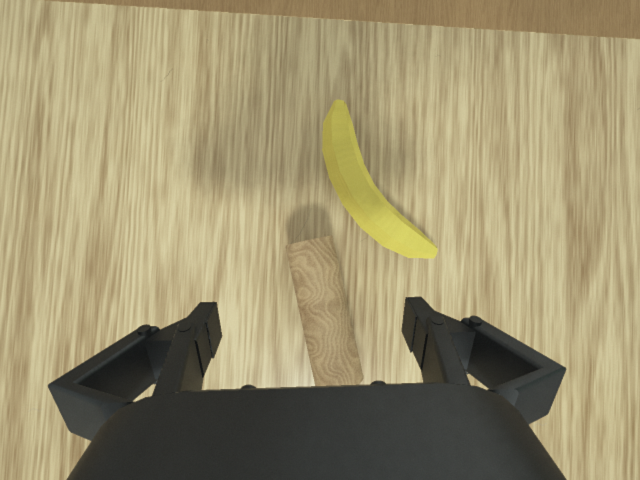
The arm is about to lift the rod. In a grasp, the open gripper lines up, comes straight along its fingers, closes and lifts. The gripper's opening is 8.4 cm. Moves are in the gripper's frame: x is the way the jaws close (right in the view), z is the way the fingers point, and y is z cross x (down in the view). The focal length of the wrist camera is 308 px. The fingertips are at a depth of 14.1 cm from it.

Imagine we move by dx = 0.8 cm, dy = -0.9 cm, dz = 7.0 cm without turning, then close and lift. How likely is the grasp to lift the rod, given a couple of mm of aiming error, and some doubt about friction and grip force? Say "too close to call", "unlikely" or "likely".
unlikely

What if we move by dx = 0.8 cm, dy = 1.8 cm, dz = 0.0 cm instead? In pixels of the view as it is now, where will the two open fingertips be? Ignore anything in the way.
(241, 350) and (415, 344)

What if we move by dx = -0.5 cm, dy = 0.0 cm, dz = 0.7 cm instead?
(213, 309) and (389, 305)
